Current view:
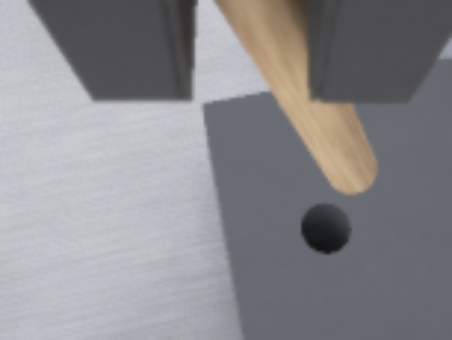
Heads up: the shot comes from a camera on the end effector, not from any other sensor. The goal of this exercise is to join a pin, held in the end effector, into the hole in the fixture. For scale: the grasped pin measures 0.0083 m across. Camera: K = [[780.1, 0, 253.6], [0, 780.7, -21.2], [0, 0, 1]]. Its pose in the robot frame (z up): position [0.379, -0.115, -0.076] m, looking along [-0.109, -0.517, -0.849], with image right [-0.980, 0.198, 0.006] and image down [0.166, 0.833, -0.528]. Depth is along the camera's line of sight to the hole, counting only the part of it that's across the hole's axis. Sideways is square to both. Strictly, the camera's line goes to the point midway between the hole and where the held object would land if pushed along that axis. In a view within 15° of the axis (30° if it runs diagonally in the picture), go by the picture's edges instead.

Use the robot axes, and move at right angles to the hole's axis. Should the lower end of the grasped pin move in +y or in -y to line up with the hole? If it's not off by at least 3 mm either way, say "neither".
neither

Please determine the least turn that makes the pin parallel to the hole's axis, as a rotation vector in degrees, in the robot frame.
[-2, -15, 0]

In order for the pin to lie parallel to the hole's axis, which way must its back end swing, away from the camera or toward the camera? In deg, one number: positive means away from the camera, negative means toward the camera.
+7

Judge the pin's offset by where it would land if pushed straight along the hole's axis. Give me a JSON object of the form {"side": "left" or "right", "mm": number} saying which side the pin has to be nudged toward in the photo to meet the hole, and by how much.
{"side": "left", "mm": 0.9}

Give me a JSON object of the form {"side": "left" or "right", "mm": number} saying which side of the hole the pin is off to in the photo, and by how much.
{"side": "right", "mm": 0.9}

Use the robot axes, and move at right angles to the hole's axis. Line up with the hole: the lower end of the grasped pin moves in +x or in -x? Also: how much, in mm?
+x, 2.6 mm

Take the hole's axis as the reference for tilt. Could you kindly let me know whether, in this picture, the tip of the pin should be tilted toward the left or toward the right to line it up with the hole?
The tip should be tilted toward the left.

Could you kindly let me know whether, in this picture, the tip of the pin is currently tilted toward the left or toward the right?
The tip is tilted toward the right.

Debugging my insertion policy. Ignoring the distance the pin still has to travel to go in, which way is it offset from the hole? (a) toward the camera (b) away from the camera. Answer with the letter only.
b

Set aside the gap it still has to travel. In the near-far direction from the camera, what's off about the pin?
It's too far from the camera.

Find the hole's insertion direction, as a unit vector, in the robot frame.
[0.00, 0.00, -1.00]
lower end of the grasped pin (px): [351, 167]
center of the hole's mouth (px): [325, 228]
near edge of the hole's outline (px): [317, 252]
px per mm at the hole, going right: 5.4
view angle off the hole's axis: 15 degrees
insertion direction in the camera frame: [-0.01, 0.53, 0.85]
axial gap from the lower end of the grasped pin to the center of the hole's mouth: 26.3 mm
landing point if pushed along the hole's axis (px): [336, 212]
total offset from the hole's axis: 3.5 mm
